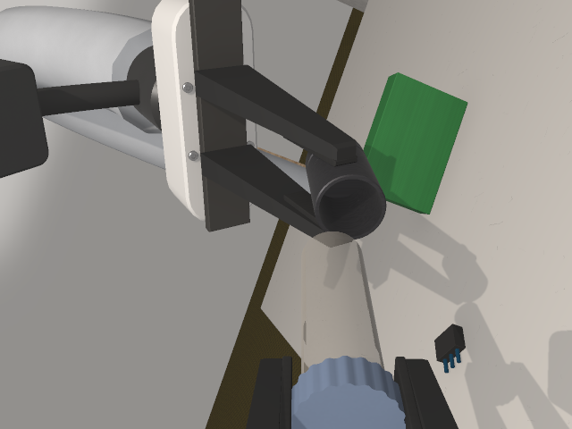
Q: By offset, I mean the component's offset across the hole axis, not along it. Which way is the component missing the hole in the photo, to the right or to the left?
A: It's missing it to the left.
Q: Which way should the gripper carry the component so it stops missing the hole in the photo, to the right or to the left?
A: It should carry it to the right.
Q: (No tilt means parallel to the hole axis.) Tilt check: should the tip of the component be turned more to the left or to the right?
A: left
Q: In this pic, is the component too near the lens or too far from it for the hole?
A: Too far
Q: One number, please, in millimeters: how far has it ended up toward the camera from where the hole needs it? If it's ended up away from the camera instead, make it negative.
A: -10.5 mm
